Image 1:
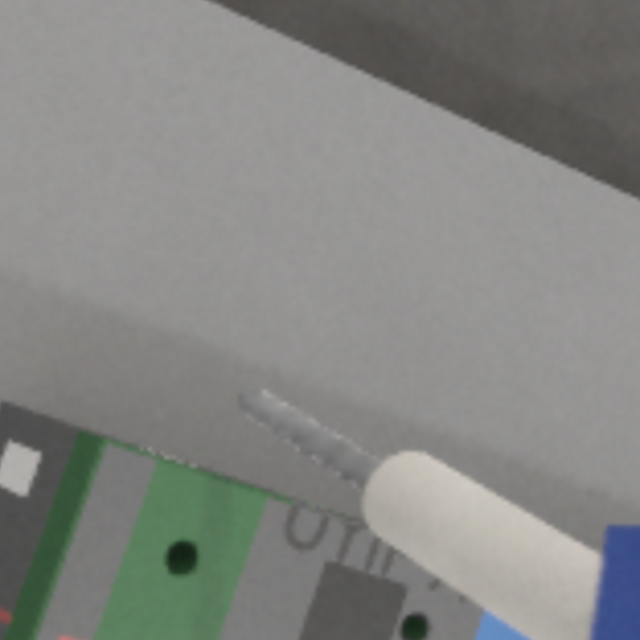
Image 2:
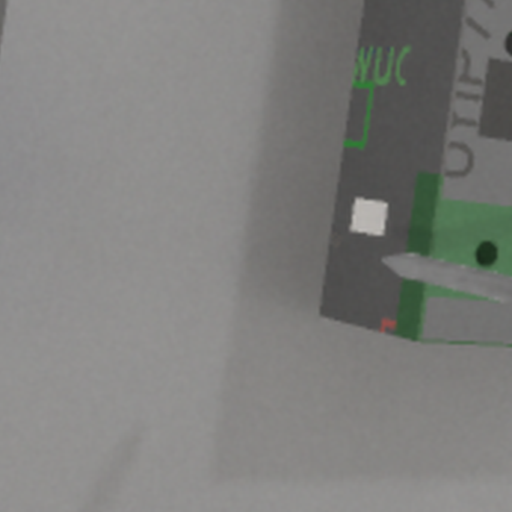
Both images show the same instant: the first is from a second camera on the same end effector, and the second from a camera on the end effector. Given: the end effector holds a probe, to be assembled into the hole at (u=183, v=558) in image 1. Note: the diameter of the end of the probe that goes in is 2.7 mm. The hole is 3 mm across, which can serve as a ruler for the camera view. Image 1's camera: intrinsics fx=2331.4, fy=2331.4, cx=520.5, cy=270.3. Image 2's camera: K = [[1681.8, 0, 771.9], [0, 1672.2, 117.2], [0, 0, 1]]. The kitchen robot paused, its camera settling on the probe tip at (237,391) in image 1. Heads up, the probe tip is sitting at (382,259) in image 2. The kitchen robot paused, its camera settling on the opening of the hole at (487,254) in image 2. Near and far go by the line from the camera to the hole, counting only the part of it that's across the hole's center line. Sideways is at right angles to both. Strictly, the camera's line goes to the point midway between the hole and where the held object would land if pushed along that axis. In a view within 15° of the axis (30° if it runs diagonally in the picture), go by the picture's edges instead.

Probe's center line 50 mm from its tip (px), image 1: (518,568)

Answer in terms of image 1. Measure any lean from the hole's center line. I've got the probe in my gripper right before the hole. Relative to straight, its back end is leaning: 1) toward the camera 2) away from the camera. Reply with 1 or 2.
1
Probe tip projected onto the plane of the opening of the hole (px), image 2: (372,257)
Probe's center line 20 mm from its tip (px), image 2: (500,287)
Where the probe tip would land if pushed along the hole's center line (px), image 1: (226,388)
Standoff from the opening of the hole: 2.2 mm

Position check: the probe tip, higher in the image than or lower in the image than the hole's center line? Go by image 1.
Higher

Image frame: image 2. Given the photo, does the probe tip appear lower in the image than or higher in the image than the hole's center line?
Lower

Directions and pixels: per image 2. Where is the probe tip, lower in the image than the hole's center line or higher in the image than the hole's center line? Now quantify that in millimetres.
Lower, 2.8 mm
